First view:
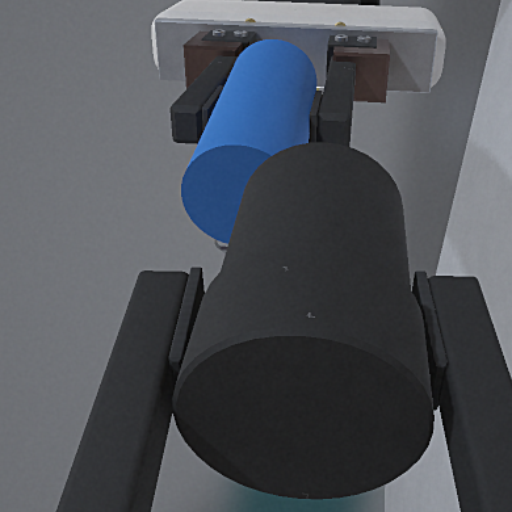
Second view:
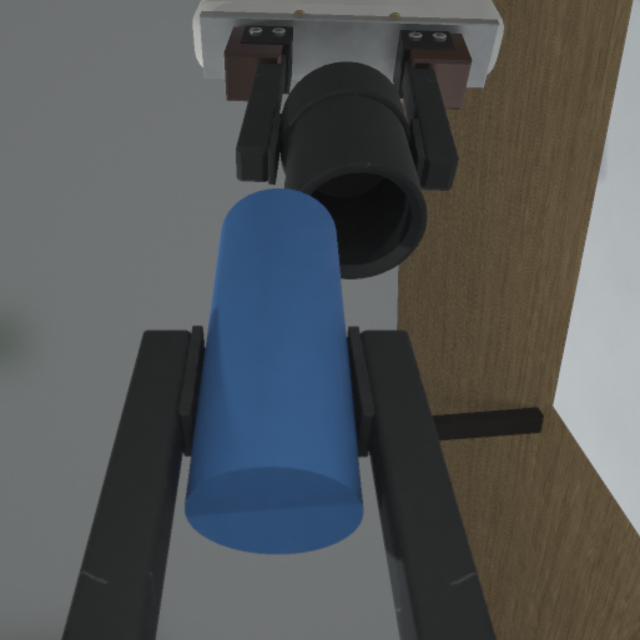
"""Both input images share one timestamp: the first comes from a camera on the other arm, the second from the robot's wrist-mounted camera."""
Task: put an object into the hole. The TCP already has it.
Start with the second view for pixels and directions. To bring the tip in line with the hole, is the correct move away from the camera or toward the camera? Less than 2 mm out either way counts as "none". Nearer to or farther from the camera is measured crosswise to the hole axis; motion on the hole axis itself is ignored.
away

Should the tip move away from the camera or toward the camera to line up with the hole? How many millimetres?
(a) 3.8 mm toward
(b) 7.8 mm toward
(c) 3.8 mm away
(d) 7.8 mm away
c

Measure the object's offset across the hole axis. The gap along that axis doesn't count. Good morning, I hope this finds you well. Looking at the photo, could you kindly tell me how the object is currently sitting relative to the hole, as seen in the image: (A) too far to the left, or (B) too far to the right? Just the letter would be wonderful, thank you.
A

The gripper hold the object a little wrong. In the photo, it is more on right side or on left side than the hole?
Left side
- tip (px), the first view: (239, 198)
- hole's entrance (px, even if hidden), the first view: (321, 214)
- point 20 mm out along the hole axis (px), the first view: (326, 167)
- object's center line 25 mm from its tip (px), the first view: (255, 146)
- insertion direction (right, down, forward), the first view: [-0.08, 0.59, -0.80]
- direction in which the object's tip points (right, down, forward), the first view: [-0.08, 0.59, -0.80]
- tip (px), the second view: (278, 238)
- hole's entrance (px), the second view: (355, 226)
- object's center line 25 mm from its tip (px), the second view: (277, 314)
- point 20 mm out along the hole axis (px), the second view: (363, 281)
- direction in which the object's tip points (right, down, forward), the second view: [0.02, -0.70, 0.71]
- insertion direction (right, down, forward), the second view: [0.02, -0.70, 0.71]
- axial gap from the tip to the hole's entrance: 7.4 mm
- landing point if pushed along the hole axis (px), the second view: (278, 219)
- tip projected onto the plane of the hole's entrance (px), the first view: (234, 217)
